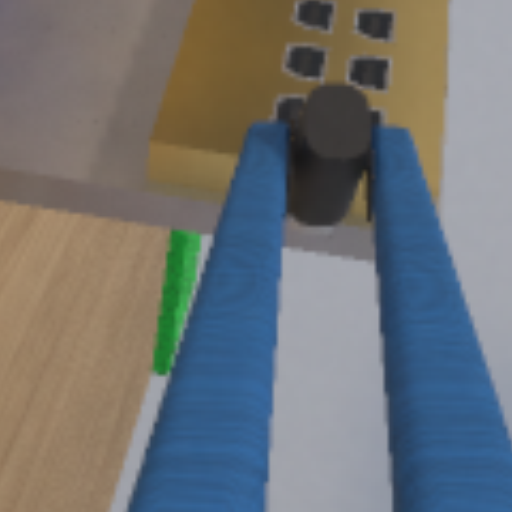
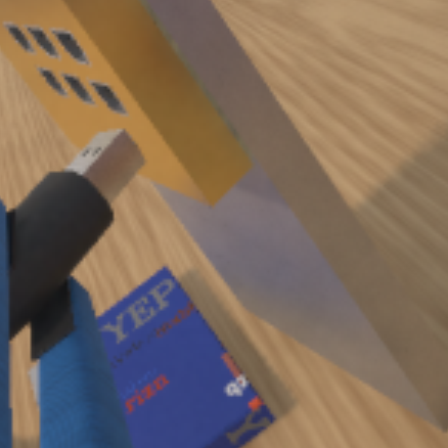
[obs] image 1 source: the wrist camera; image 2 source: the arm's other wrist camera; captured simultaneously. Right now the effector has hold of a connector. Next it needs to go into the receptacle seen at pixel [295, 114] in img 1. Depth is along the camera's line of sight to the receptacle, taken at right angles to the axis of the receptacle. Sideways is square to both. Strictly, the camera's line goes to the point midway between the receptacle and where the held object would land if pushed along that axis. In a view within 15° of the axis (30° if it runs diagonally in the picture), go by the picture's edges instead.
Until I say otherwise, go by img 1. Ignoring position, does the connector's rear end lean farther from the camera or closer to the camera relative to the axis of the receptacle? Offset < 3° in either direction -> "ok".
closer
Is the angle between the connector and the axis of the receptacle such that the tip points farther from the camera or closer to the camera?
farther
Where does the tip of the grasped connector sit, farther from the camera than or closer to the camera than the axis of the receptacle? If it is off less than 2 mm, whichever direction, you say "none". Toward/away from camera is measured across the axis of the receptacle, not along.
closer
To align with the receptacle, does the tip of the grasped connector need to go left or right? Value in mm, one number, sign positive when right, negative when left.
-6
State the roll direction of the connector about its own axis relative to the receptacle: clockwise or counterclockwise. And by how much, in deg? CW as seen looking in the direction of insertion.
Hard to tell from this view: probably between 17° clockwise and 17° counterclockwise. I'd look again from closer, or from another side.
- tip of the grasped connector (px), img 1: [310, 213]
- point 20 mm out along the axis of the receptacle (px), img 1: [305, 50]
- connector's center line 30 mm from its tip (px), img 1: [331, 143]
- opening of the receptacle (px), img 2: [109, 97]
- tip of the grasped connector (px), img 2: [124, 145]
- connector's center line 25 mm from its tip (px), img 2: [29, 254]
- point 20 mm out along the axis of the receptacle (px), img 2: [42, 160]
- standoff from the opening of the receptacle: 13 mm
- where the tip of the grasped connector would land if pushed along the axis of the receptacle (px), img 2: [176, 95]
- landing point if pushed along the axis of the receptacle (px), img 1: [302, 253]
